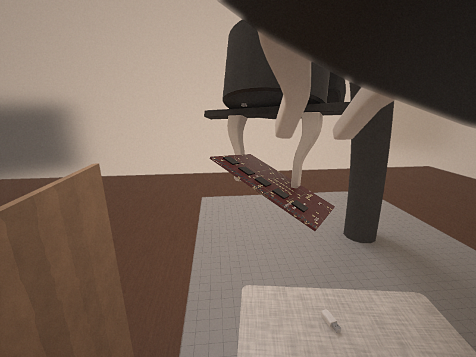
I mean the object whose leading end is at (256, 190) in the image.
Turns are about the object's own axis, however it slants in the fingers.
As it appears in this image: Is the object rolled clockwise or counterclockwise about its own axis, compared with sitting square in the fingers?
Clockwise
